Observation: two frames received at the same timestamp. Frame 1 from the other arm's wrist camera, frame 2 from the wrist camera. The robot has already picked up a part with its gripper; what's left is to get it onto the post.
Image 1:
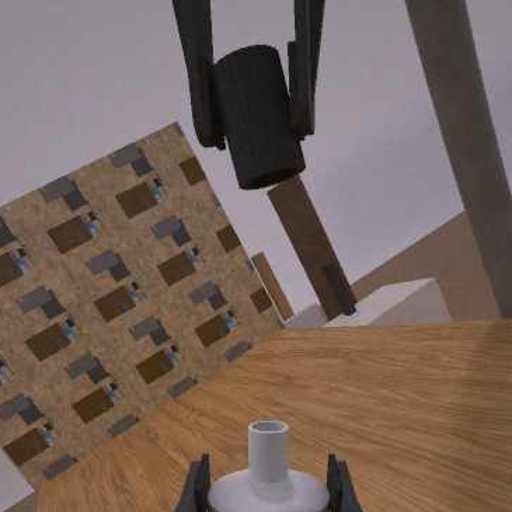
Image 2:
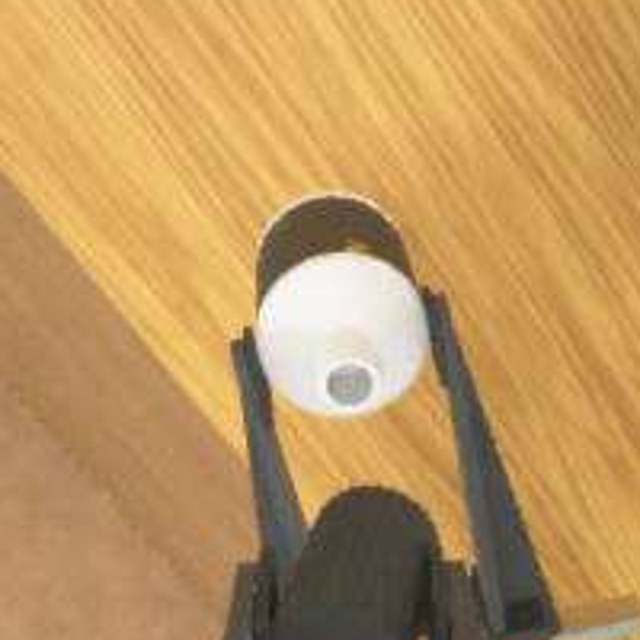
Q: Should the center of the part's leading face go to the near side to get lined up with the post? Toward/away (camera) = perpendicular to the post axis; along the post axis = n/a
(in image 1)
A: yes
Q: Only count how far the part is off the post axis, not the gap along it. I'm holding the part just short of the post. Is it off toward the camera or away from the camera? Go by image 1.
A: It's off away from the camera.
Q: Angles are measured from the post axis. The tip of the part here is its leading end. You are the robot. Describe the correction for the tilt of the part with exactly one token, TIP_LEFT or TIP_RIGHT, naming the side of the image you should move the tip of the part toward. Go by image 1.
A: TIP_LEFT
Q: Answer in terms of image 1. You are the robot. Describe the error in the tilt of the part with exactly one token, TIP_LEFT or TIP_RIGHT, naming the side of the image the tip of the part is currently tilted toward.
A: TIP_RIGHT
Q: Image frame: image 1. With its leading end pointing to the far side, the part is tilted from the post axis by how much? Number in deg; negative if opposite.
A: -4
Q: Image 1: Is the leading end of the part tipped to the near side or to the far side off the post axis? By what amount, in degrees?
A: near side, 4°
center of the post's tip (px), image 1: (268, 426)
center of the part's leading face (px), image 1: (272, 177)
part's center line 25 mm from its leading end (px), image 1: (248, 81)
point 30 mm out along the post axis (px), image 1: (268, 327)
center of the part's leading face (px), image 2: (376, 539)
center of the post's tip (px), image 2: (349, 385)
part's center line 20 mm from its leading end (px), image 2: (349, 619)
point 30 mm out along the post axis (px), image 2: (361, 458)
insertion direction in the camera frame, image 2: [-0.07, -0.54, 0.84]
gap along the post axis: 70.7 mm
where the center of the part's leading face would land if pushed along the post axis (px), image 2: (345, 343)
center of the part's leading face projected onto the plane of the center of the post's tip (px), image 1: (272, 417)
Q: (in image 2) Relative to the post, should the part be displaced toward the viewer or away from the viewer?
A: Away from the viewer
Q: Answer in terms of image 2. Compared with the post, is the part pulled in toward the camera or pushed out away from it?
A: Pulled in
